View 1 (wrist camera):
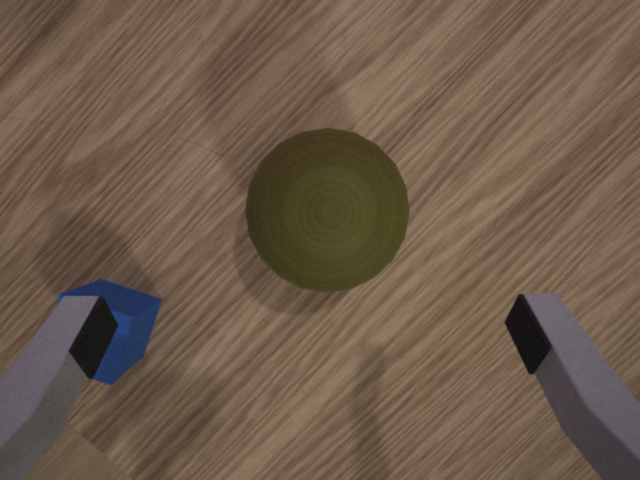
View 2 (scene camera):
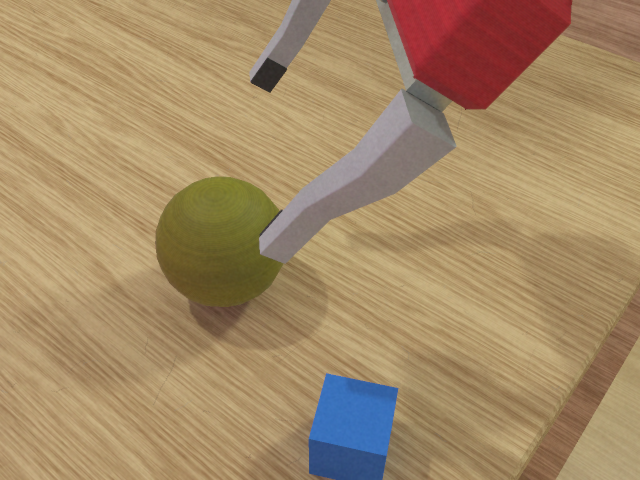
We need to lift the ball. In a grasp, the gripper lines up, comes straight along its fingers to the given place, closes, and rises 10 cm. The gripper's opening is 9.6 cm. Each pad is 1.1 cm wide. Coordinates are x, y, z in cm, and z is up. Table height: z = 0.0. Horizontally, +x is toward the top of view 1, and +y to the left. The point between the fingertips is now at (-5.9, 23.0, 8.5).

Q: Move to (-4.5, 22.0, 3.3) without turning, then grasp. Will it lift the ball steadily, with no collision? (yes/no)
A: yes
